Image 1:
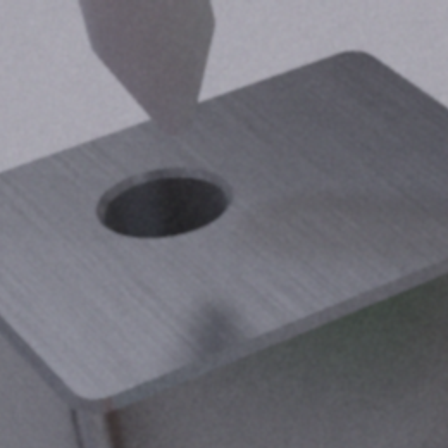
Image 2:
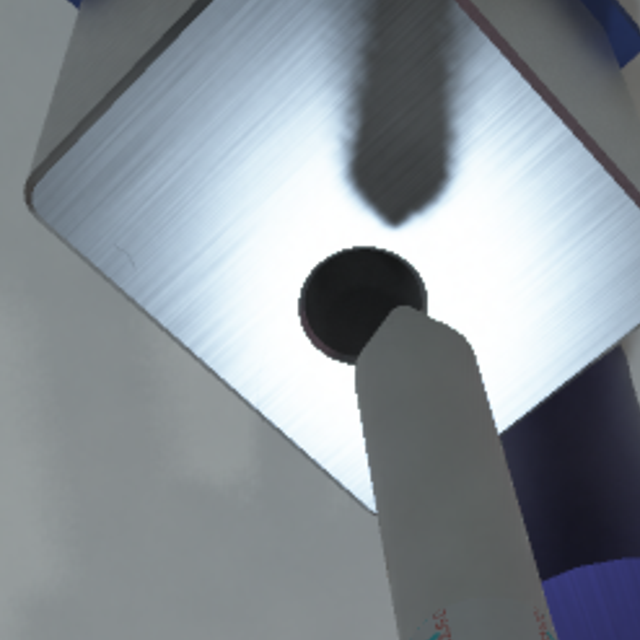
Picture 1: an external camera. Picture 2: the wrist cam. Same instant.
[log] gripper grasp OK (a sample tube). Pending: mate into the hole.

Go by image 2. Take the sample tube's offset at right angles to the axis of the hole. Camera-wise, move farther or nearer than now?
Farther

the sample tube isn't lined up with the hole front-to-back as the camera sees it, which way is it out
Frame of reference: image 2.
forward, toward the camera

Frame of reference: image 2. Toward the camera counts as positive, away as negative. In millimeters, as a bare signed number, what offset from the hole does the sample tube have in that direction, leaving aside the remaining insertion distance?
3.5

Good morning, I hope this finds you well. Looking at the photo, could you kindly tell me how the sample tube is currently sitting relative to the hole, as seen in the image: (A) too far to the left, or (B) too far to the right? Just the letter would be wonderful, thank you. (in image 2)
B

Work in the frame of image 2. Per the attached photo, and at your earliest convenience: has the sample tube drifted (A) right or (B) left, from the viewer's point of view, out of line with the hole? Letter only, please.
A

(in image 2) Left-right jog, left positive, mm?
3.6 mm

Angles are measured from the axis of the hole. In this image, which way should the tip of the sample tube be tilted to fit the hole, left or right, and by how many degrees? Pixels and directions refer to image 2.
Right, 4 degrees

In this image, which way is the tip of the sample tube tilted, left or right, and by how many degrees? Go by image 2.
Left, 4 degrees

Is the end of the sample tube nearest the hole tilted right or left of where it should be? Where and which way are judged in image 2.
left

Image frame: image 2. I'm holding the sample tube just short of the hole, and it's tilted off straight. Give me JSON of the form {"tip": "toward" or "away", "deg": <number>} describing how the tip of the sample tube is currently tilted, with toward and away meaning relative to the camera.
{"tip": "toward", "deg": 2}
